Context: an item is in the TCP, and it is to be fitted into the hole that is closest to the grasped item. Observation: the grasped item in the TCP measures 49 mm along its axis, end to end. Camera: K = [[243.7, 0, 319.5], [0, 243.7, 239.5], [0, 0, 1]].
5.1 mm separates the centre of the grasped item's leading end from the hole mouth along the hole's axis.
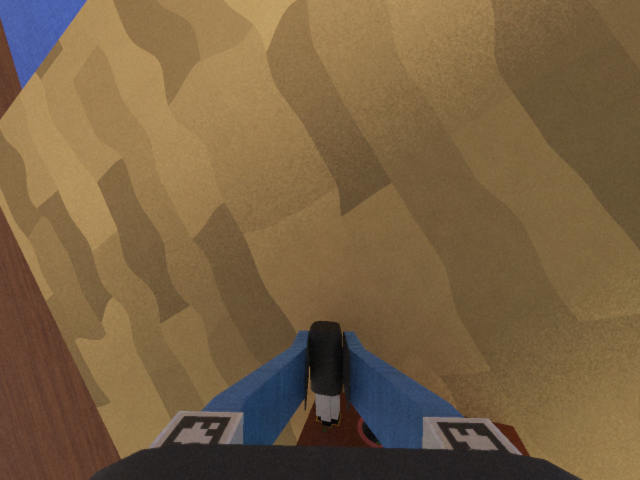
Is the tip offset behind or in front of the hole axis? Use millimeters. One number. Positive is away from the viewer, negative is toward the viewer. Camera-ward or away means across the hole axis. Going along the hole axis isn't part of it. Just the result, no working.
-2.9
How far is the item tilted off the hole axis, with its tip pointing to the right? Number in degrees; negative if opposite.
2
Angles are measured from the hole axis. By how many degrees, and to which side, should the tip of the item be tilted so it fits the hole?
2° to the left
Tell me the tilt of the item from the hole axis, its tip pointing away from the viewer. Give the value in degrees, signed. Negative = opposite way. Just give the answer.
-1
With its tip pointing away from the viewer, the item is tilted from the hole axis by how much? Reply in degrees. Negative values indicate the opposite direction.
-1
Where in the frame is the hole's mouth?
(328, 417)
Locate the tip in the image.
(328, 413)
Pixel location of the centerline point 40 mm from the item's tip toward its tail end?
(325, 341)
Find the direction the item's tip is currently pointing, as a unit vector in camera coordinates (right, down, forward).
[0.04, 1.00, 0.08]
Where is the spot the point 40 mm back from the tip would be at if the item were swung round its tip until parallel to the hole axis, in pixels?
(327, 342)
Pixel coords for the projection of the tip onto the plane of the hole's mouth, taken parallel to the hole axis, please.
(328, 421)
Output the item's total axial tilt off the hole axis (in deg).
2°
